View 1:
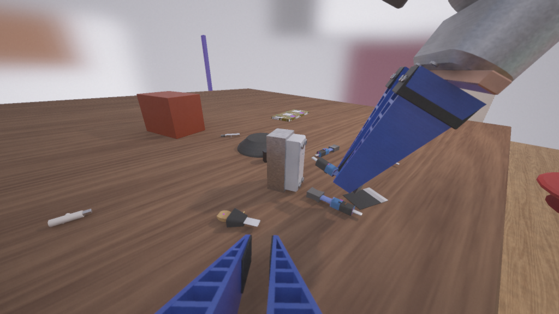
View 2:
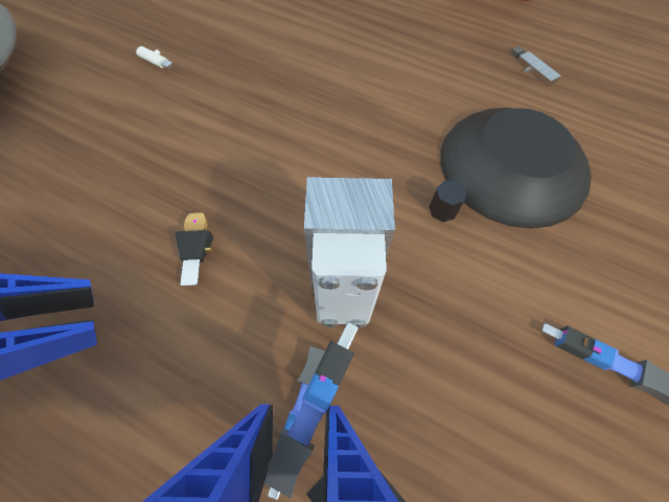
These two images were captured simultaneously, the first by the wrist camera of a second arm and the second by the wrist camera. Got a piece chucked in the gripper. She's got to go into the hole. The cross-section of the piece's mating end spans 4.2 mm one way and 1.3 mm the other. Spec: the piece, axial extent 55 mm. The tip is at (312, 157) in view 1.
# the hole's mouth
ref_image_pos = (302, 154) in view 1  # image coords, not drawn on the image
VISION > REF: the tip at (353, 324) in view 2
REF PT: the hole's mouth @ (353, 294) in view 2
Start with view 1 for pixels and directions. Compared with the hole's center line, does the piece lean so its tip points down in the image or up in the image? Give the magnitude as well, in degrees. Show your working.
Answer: Tip at (312, 157)
50 mm back along its center line: (354, 185)
If it were straight, that would be at (364, 165)
The difference has a component of 20.1 px down in the image
At about 1.08 px/mm, that's 20.1 / 1.08 = 18.6 mm
Its rear end leans asin(18.6 / 50) = 22° that way, so its tip points up in the image
Answer: Up, 22 degrees

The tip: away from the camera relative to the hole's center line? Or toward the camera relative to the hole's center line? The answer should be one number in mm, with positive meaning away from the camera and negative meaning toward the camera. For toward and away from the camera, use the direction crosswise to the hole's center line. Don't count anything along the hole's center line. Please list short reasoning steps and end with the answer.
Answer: View 1: tip at (312, 157), hole at (302, 154)
View 2: tip at (353, 324), hole at (353, 294)
Let g be the gap along the axis, d the offset away from view 1's camera, and s the offset downward in view 1
s ≈ 1.8 mm
In view 1 it looks 10.2 mm out along the axis: 0.98 g + 0.21 d = 10.2
In view 2 it looks -0.2 mm across the axis (right is positive): 0.88 d - 0.47 s = -0.2
Solving: g = 10.3 mm, d = 0.7 mm
Answer: +0.7

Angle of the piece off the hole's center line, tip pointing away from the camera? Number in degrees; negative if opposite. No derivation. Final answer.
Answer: +19

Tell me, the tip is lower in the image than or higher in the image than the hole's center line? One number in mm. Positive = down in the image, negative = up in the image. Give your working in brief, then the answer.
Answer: Tip at (312, 157), hole at (302, 154)
Gap along the axis ≈ 10.3 mm
Pushed straight in, it lands at (302, 155)
Its miss has a component of 1.7 px down in the image
Scale that way ≈ 0.95 px/mm
Offset = 1.7 / 0.95 = 1.8 mm
Answer: +1.8
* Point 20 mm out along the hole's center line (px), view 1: (322, 157)
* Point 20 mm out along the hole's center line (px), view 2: (353, 352)
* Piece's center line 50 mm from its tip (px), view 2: (283, 469)
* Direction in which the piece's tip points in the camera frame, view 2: [0.45, -0.87, 0.21]
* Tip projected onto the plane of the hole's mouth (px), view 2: (353, 296)

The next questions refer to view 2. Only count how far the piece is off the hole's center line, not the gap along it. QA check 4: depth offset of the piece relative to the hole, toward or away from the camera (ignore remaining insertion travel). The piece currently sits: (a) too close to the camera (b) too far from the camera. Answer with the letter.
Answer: b

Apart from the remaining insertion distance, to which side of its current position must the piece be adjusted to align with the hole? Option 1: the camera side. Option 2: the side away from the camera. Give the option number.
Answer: 1
